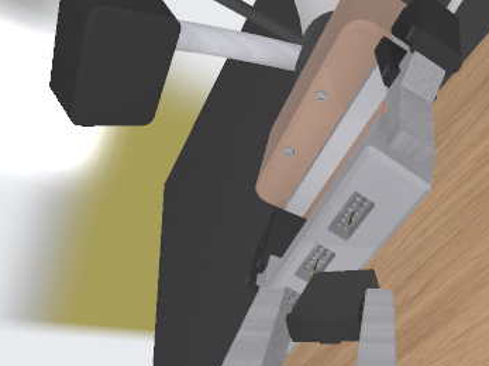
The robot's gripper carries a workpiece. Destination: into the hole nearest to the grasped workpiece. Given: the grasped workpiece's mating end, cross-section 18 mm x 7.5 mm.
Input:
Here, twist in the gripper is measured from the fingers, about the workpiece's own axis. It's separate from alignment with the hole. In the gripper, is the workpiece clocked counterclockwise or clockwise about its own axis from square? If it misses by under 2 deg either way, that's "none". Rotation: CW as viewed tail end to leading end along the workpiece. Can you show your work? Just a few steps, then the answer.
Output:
Across its leading end, its midline runs from (317, 282) to (377, 279)
Square in the fingers, that would run from (315, 277) to (378, 284)
So it's rolled about 11° counterclockwise
=> Counterclockwise

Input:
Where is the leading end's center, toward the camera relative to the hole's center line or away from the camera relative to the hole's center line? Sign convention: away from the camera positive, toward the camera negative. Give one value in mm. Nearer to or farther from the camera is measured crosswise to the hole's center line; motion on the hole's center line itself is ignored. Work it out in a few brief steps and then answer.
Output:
Leading end at (346, 281), hole at (350, 217)
Gap along the axis ≈ 25.5 mm
Pushed straight in, it lands at (363, 228)
Its miss has a component of 6.4 px away from the camera
Scale that way ≈ 2.53 px/mm
Offset = 6.4 / 2.53 = 2.5 mm
=> +2.5

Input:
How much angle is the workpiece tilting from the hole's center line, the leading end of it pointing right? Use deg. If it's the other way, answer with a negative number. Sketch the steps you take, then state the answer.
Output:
Leading end at (346, 281)
10 mm back along its center line: (335, 304)
If it were straight, that would be at (338, 306)
The difference has a component of 3.7 px left
At about 3.89 px/mm, that's 3.7 / 3.89 = 1.0 mm
Its tail end leans asin(1.0 / 10) = 6° that way, so its leading end points right
=> +6

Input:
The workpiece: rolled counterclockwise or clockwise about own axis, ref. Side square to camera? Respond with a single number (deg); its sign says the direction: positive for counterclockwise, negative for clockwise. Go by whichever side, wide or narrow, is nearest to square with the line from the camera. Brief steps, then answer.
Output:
Across its leading end, its midline runs from (317, 282) to (377, 279)
Square to the camera, that would run from (316, 267) to (376, 294)
So it's rolled about 36° counterclockwise
=> +36

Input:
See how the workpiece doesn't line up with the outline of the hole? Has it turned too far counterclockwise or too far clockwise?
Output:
clockwise

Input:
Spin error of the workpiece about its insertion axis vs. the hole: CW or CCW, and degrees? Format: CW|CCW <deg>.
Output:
CW 43
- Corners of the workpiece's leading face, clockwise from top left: (313, 271), (374, 268), (380, 290), (321, 292)
